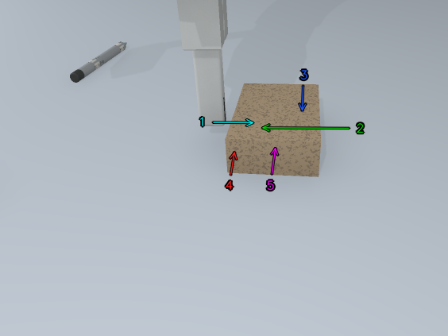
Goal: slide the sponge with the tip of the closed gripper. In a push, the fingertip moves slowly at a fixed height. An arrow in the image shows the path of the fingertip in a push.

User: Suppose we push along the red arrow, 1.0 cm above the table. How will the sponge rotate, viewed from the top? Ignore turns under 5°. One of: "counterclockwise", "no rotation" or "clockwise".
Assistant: clockwise
